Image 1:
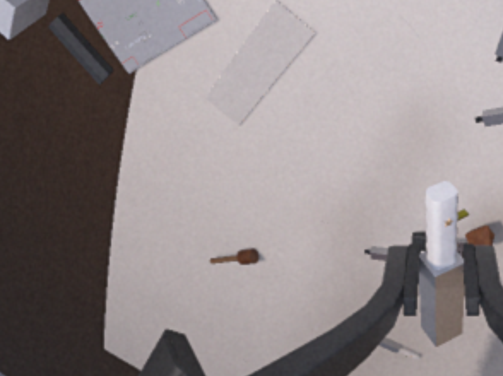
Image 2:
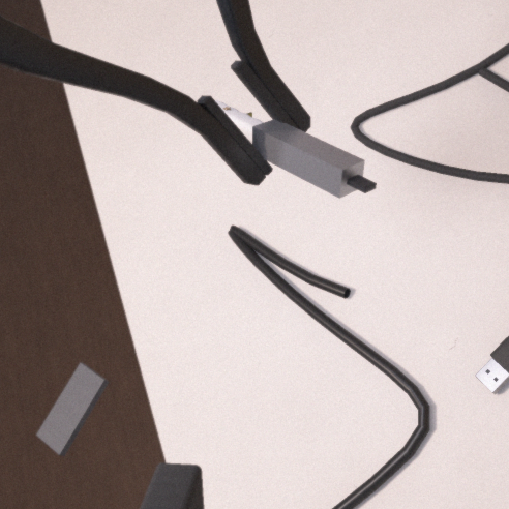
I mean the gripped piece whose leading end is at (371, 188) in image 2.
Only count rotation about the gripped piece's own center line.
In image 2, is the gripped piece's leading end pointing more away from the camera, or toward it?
toward
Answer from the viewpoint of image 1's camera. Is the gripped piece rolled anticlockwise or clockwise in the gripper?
anticlockwise
